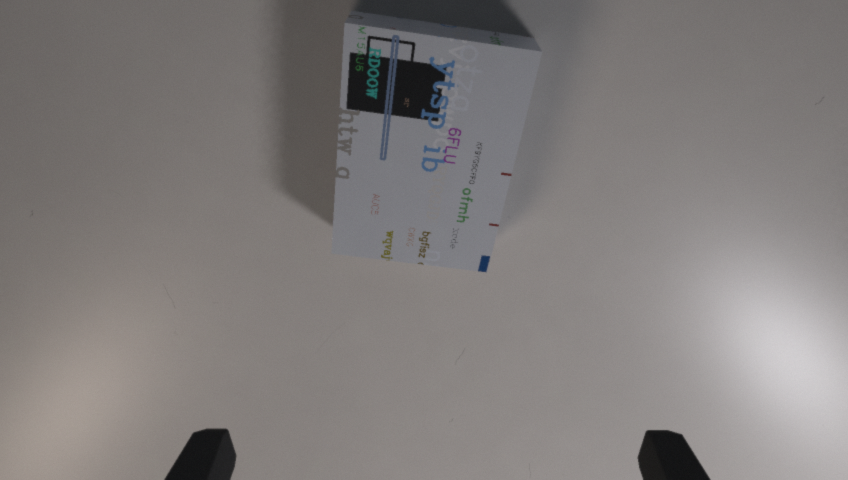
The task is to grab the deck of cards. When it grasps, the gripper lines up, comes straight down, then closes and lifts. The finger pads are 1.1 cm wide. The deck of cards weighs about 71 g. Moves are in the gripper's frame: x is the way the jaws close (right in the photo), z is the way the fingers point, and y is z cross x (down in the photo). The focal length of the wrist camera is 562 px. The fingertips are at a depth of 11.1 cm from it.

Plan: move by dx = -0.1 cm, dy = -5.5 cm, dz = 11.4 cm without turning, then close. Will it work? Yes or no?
No
